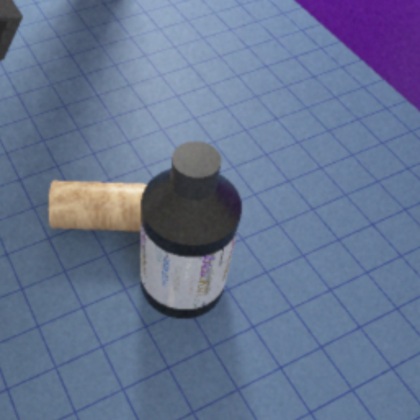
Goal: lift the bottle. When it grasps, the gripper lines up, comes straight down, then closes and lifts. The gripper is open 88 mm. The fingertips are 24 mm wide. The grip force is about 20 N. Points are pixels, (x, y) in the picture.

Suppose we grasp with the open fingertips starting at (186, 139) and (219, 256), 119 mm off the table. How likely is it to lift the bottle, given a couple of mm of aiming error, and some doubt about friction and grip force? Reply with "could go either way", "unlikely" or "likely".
likely
